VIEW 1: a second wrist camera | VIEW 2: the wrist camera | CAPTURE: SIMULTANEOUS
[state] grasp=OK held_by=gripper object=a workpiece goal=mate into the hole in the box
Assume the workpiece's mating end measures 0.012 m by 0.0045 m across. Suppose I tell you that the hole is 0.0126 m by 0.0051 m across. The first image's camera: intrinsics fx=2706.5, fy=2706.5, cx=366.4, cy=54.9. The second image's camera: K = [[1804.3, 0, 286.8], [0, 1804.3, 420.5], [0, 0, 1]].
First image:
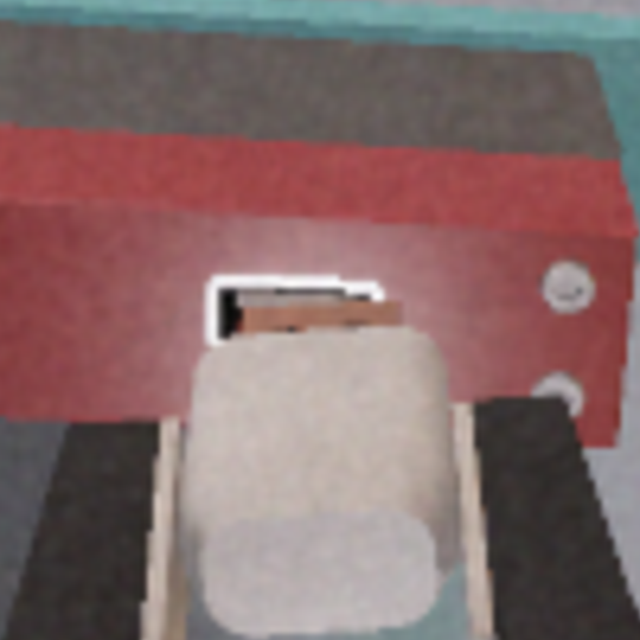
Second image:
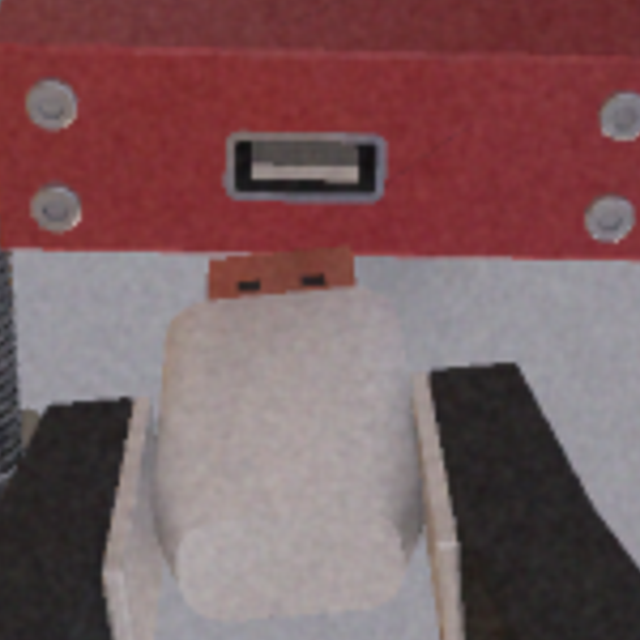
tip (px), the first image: (322, 329)
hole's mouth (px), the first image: (294, 315)
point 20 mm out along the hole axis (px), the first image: (291, 418)
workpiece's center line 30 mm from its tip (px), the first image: (320, 503)
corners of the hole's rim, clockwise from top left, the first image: (219, 282), (373, 290), (369, 348), (216, 340)
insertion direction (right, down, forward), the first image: [-0.02, -0.29, 0.96]
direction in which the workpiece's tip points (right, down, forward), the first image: [-0.01, -0.29, 0.96]
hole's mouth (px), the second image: (305, 167)
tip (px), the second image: (282, 274)
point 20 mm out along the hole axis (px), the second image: (310, 274)
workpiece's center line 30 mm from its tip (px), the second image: (287, 479)
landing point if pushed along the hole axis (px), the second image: (281, 209)
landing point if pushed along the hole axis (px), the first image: (322, 270)
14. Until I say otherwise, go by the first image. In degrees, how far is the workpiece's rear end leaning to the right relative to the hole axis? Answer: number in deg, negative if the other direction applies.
0
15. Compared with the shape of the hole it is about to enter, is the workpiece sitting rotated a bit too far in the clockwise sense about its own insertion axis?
No
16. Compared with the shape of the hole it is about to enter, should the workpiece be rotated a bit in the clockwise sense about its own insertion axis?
Yes
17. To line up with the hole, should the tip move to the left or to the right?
left
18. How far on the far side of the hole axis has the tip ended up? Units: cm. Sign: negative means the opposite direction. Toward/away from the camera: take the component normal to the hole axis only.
-0.4
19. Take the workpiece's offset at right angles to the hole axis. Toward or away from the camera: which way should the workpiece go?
Away from the camera
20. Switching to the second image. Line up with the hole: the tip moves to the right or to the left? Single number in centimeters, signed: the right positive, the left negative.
+0.2
